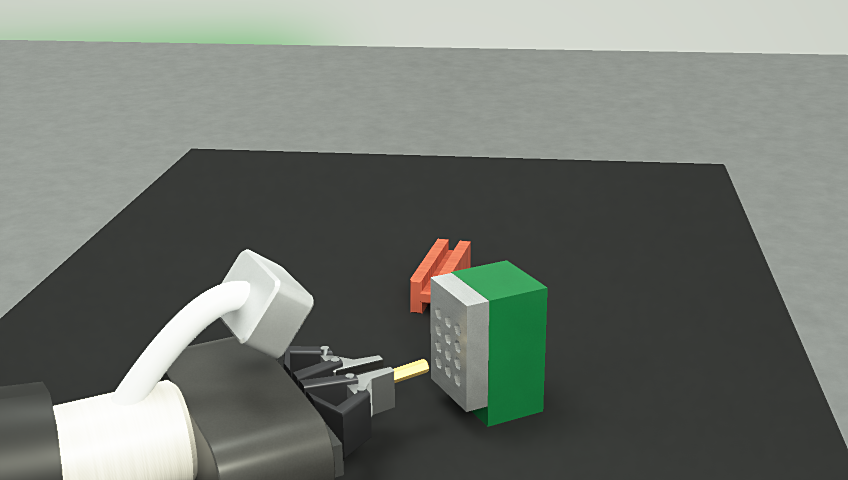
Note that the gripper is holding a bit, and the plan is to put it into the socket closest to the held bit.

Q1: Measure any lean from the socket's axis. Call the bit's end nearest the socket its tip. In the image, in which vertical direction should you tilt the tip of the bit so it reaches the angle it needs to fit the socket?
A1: Down
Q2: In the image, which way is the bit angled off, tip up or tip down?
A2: Tip up
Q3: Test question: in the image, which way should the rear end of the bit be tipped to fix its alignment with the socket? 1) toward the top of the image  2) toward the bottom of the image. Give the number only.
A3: 1
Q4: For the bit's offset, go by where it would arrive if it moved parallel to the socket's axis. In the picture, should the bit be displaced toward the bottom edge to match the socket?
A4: No
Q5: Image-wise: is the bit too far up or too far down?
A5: Too far down
